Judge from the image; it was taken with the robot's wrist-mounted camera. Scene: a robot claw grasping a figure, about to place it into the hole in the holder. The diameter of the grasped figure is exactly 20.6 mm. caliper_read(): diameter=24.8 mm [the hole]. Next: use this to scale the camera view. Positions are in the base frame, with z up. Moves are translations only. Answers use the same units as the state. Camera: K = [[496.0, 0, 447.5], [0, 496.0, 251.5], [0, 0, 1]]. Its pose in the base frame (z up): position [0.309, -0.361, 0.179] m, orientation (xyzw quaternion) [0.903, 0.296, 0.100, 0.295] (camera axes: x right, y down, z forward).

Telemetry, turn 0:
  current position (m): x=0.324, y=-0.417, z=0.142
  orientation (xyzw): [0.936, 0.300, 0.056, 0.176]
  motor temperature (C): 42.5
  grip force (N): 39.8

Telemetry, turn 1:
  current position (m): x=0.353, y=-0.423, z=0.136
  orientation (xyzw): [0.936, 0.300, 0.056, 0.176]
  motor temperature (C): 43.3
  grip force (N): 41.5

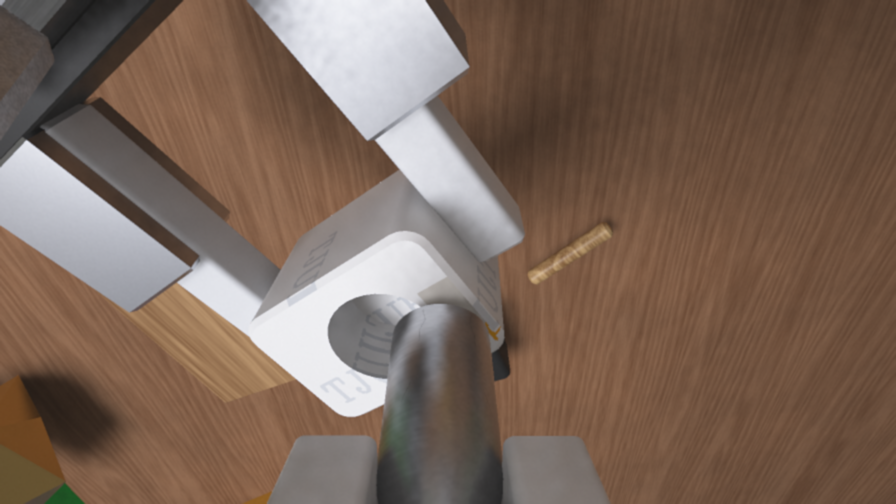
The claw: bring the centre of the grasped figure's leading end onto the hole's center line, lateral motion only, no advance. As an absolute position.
x=0.344, y=-0.432, z=0.136

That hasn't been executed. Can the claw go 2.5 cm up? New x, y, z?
x=0.353, y=-0.423, z=0.161

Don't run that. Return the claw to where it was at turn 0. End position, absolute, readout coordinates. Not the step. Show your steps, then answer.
Now at x=0.353, y=-0.423, z=0.136
Move by x=-0.029, y=0.006, z=0.006
x: 0.353 - 0.029 = 0.324
y: -0.423 + 0.006 = -0.417
z: 0.136 + 0.006 = 0.142
=> x=0.324, y=-0.417, z=0.142
